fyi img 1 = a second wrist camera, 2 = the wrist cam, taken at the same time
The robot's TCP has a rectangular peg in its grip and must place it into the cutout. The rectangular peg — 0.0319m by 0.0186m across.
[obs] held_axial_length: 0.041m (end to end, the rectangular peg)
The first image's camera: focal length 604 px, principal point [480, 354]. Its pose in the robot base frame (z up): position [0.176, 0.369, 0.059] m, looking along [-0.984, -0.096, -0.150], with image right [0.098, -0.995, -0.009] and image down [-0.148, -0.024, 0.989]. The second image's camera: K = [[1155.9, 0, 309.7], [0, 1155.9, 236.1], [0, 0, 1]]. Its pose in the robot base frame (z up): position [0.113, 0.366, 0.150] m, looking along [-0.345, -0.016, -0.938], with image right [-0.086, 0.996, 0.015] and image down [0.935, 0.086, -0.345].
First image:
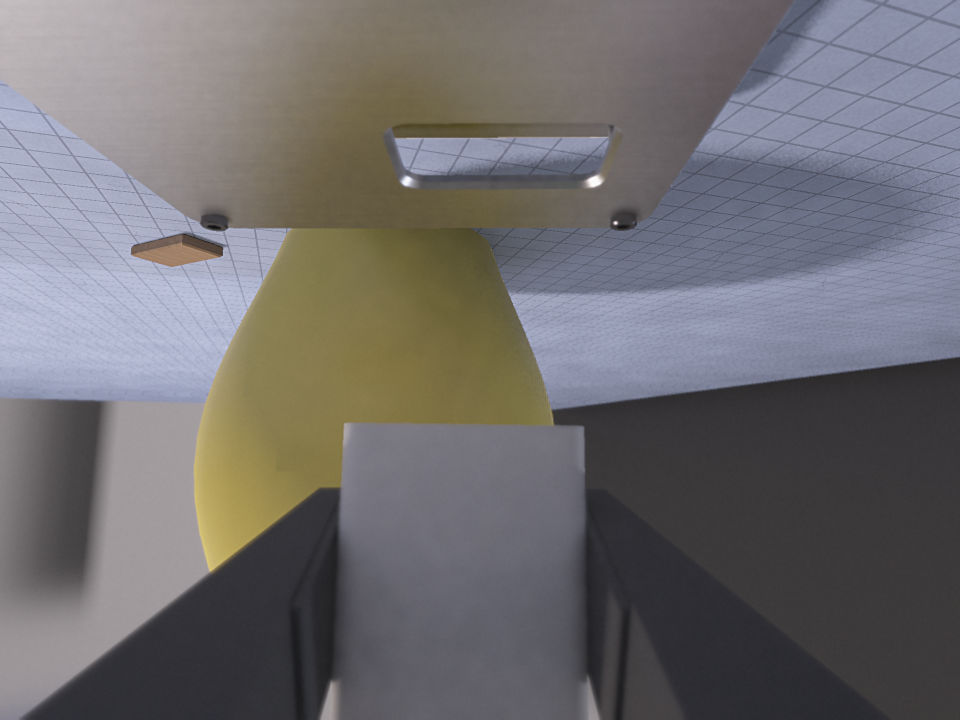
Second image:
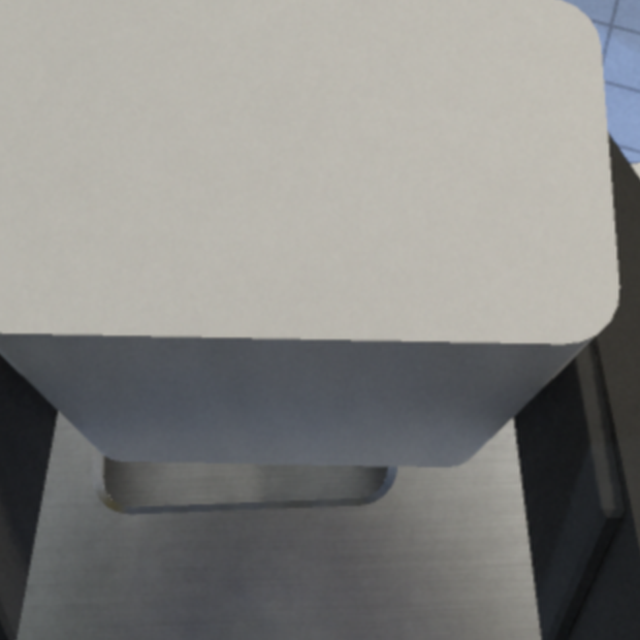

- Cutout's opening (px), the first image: [501, 159]
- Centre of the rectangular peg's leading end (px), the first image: [464, 427]
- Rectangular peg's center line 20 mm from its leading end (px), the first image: [462, 572]
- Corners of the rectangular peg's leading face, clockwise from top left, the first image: [340, 422], [587, 426], [564, 431], [363, 429]
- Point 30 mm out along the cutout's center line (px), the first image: [501, 344]
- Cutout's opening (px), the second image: [244, 413]
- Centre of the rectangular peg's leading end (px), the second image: [288, 351]
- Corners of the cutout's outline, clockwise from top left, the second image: [103, 335], [380, 325], [391, 495], [99, 507]
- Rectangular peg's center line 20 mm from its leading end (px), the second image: [288, 281]
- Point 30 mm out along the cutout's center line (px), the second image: [231, 350]
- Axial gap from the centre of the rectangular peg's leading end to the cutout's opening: 42.9 mm
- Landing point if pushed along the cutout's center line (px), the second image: [289, 443]
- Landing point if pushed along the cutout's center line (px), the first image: [468, 148]
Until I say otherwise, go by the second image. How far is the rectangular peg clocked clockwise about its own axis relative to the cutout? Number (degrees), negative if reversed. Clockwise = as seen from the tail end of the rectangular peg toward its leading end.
3
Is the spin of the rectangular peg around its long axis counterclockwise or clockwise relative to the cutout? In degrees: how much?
3° clockwise
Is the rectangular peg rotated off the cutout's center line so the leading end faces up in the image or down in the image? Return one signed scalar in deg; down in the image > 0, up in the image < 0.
-1
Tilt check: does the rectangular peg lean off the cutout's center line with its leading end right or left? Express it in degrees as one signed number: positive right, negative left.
0
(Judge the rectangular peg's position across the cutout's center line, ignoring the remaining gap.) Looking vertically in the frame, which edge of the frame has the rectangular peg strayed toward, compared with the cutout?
The bottom edge
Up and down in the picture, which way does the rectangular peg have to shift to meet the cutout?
Up
